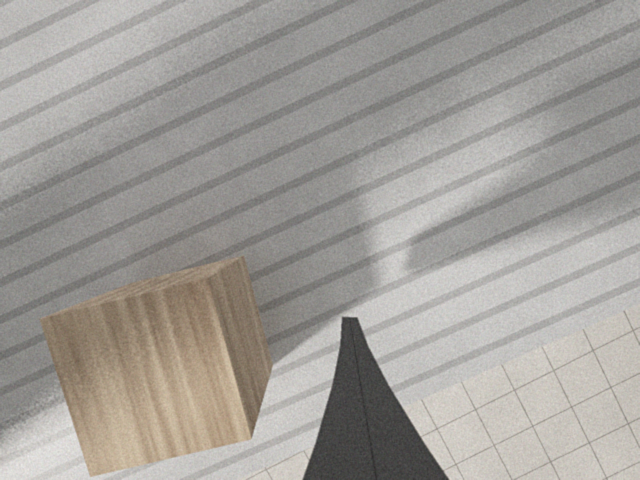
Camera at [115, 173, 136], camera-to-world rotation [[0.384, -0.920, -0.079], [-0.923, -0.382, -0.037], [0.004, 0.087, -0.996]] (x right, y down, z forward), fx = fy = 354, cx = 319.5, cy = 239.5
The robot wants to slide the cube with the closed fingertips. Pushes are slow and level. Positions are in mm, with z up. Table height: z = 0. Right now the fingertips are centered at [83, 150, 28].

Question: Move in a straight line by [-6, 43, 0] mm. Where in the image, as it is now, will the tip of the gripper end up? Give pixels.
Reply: [212, 295]

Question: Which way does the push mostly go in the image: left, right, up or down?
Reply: left

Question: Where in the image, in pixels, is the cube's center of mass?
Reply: [180, 347]

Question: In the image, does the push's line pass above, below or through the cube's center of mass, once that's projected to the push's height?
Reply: Above it

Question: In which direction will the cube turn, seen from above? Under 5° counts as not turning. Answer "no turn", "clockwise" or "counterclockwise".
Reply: counterclockwise

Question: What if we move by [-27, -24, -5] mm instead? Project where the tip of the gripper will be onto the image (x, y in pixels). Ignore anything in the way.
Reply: [380, 425]

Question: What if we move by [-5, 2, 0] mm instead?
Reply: [336, 343]

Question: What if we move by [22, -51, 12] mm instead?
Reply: [548, 344]
